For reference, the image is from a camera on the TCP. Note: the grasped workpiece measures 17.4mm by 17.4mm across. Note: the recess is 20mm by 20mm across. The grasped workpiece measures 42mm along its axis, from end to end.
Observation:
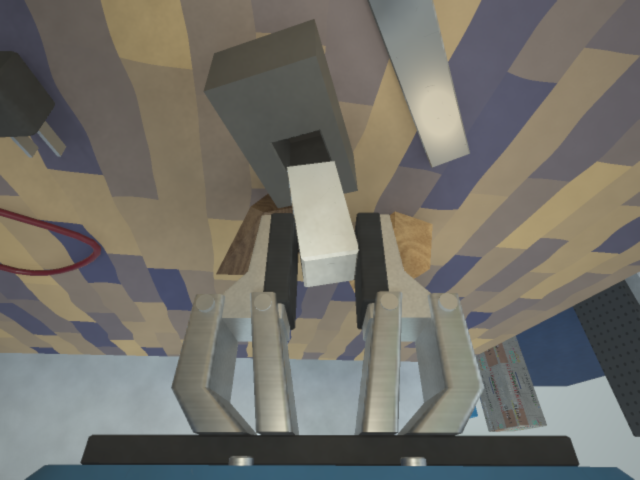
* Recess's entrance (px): [303, 156]
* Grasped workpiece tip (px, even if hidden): [311, 180]
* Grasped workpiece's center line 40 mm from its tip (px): [329, 266]
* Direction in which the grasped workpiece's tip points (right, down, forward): [-0.16, -0.79, 0.59]
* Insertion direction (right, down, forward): [-0.03, -0.83, 0.56]
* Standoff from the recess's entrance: 1.58 cm
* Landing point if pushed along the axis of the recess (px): [310, 152]
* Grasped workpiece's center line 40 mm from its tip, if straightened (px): [313, 271]
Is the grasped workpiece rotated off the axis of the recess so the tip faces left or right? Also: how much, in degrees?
Left, 7.5 degrees
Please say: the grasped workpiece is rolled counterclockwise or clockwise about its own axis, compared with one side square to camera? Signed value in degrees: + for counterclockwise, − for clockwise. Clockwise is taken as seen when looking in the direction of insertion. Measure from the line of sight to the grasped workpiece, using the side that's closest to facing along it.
-6.5
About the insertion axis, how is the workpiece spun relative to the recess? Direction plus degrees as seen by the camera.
CW 15.9°
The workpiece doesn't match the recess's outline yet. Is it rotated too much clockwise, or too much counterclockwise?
It's rotated too much clockwise.
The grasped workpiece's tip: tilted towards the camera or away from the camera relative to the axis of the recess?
Away
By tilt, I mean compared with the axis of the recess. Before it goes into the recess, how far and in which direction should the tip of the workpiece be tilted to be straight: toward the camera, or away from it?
2.8° toward the camera
